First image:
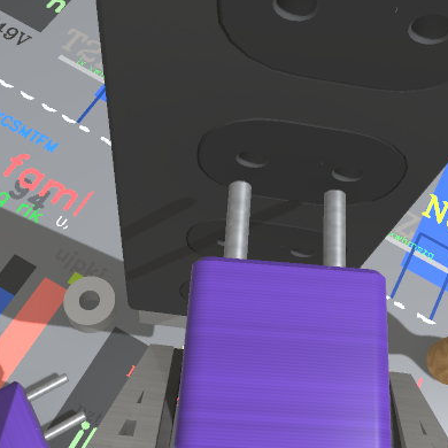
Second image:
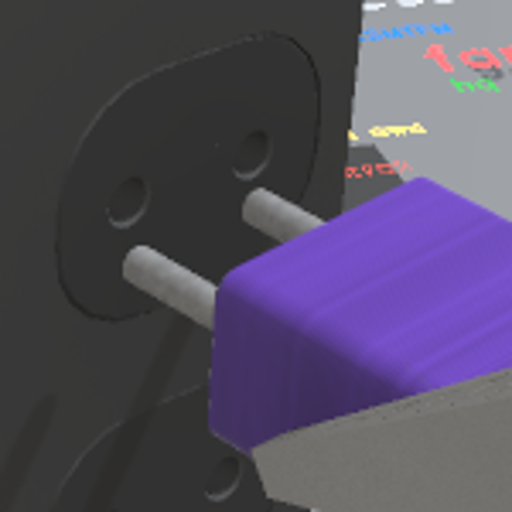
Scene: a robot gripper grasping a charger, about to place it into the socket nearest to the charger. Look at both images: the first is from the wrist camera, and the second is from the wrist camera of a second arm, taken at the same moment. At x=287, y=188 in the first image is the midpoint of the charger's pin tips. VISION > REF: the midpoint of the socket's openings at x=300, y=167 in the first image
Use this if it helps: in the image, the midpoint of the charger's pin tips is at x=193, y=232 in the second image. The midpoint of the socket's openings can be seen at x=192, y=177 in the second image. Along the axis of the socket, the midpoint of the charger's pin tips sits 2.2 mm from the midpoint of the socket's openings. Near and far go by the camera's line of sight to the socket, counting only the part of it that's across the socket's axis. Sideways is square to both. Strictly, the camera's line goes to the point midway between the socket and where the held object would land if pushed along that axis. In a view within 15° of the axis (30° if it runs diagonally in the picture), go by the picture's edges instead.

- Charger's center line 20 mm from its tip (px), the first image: x=284, y=285
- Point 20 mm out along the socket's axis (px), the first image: x=293, y=264
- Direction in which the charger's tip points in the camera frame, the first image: [0.04, -0.89, 0.45]
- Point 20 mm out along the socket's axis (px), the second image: x=315, y=250
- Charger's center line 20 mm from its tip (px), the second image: x=322, y=304
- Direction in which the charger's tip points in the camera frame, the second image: [-0.71, -0.39, 0.58]
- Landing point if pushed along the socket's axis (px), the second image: x=180, y=224
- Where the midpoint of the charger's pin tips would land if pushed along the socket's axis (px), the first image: x=288, y=178

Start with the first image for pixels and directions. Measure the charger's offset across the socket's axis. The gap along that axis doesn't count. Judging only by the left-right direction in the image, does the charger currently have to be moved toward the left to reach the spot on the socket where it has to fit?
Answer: No

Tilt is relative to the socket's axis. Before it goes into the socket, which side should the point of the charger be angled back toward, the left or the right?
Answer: It should be angled back toward the right.

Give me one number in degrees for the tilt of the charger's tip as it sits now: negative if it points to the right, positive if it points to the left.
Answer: +3°

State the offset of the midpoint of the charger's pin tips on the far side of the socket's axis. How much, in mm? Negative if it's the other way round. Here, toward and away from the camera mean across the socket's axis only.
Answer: 5

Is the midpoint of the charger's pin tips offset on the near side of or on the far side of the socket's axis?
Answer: Far side

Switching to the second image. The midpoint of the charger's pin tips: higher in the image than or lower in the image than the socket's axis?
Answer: Lower

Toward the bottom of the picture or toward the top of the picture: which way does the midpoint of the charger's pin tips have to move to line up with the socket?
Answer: Up
